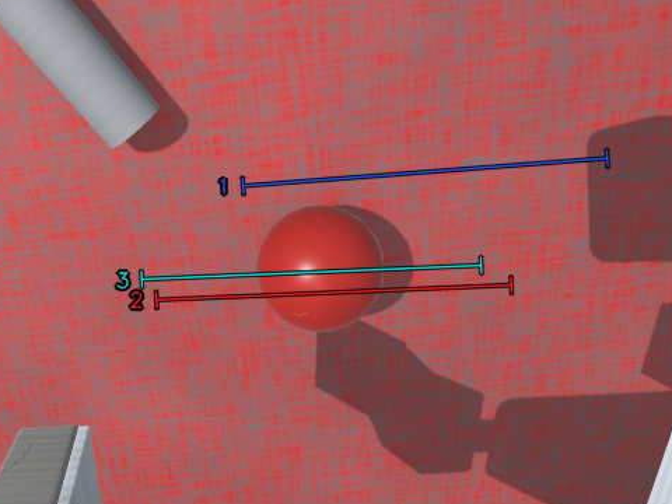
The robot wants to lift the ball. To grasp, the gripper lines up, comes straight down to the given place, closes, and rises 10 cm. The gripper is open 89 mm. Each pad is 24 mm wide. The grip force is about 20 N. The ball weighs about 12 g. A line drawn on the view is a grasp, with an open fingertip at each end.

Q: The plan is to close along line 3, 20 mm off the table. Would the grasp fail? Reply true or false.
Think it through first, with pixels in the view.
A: Open fingertips: [141, 279] and [481, 265]
Way in: clear.
The fingers overlap it by 14 mm from their tips.
Width at the pads: 32 mm
Once gripped, the pads press on it about 10° from head-on.
Weight: about 12 g
Center of mass: [319, 268], 0 mm horizontally from the middle of where it's gripped
The pads can hold that.
Answer: false
